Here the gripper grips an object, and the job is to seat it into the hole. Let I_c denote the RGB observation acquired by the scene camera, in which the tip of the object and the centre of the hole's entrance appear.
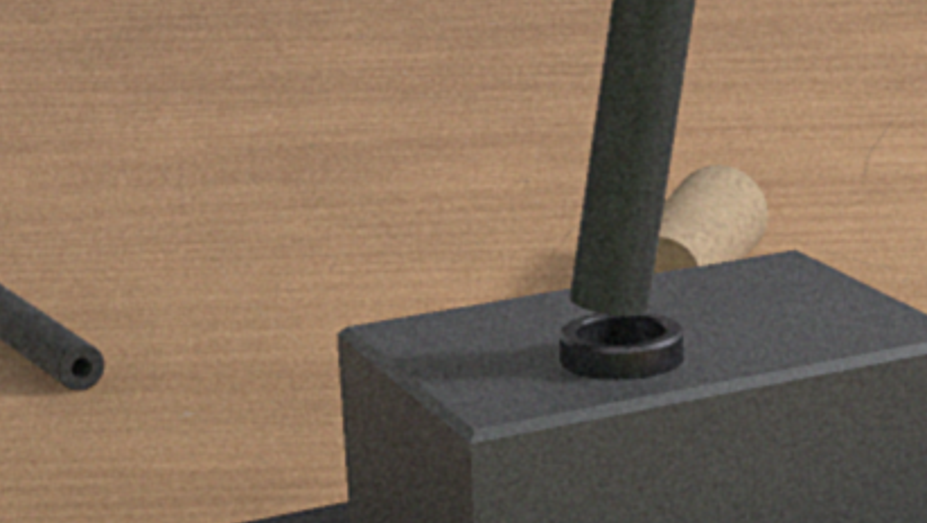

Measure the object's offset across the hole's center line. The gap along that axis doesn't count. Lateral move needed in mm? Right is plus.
1.3 mm

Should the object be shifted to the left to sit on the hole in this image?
No

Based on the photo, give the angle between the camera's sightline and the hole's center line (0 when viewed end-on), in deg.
71.4

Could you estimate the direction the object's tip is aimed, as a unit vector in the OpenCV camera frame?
[-0.14, 0.94, 0.30]

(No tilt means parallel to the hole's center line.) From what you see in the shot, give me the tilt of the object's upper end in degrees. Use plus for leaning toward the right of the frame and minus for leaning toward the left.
9.8°

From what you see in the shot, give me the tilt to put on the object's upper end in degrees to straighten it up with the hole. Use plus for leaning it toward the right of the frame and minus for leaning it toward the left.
-9.8°

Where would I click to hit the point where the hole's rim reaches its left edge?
(575, 330)

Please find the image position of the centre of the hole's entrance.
(621, 329)

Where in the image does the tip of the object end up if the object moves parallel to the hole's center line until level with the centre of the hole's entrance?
(609, 330)

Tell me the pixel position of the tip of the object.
(608, 302)

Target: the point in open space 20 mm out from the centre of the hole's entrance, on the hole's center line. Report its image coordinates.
(616, 156)
